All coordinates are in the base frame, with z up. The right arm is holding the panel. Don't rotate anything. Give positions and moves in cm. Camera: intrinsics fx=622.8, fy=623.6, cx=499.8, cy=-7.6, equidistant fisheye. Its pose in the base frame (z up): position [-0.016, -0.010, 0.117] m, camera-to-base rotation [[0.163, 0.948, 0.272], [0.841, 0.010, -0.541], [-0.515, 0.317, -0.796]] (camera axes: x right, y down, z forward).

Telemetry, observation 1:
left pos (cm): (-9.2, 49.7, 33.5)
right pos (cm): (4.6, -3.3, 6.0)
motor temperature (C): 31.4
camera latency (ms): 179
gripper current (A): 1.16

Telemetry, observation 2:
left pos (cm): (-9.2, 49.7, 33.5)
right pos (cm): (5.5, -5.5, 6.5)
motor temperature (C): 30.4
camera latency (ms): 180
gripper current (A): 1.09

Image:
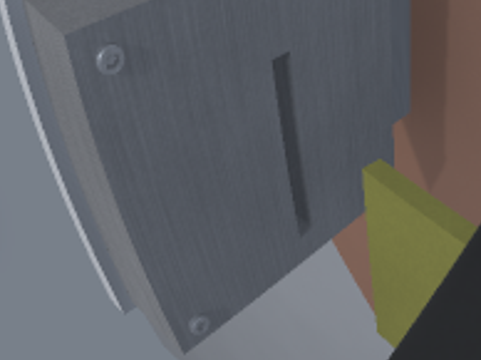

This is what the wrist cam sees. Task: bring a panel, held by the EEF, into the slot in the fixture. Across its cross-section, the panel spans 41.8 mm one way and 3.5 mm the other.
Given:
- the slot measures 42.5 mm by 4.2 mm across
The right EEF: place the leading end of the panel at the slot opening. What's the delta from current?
(-1.2, -2.3, -0.6)

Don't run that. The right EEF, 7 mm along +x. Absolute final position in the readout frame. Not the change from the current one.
(6.2, -5.5, 6.5)

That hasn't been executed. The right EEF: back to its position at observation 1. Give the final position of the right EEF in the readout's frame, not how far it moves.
(4.6, -3.3, 6.0)

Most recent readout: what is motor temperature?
30.4 C
